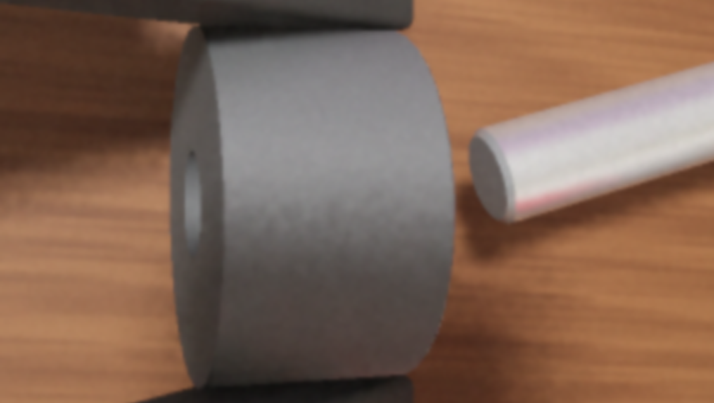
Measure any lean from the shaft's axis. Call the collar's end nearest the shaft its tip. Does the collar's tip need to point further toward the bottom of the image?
No

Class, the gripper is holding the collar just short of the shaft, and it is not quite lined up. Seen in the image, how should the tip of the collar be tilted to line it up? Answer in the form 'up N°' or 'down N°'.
up 14°

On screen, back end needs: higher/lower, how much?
Lower, 14°

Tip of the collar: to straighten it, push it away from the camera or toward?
Toward

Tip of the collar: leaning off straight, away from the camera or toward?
Away

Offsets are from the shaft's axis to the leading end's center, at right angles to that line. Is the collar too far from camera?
Yes
